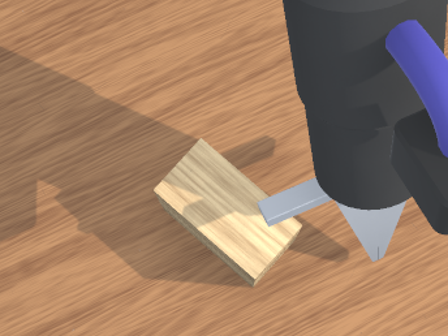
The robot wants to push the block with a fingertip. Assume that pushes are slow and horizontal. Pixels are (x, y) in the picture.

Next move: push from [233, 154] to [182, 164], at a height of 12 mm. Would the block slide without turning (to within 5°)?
No
